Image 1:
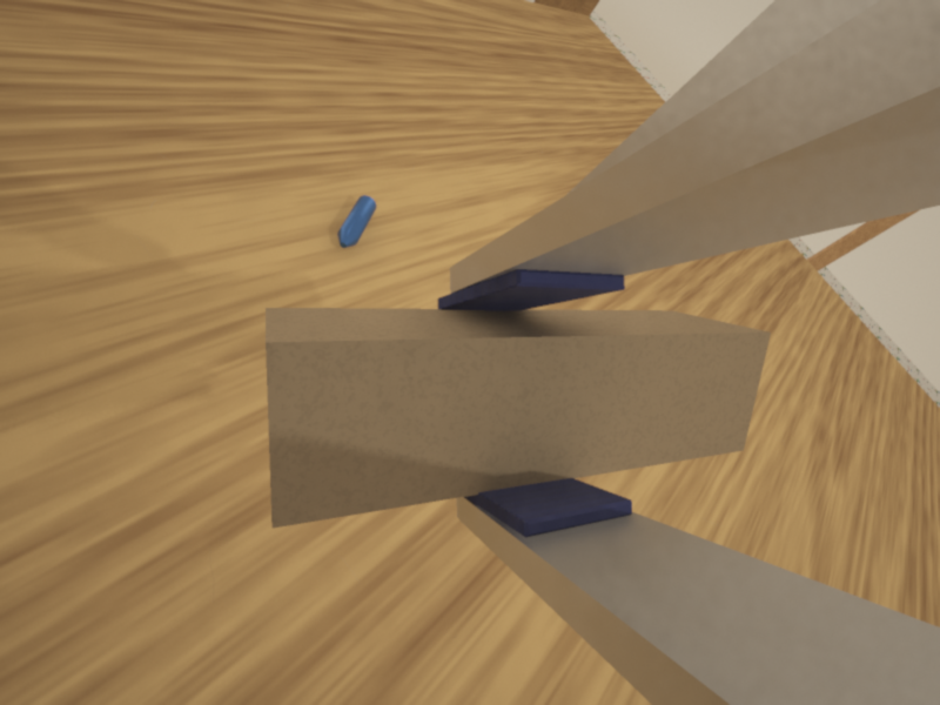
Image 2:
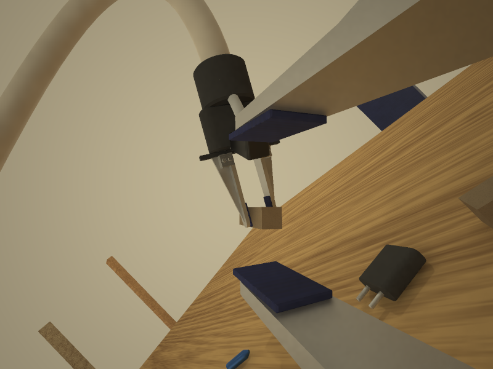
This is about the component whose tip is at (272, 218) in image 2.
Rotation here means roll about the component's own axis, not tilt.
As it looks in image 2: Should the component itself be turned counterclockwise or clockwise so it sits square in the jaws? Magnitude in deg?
counterclockwise, 16°
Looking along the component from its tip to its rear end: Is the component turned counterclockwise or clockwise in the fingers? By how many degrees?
clockwise, 16°
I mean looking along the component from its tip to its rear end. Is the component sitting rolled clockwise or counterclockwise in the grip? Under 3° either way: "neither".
clockwise
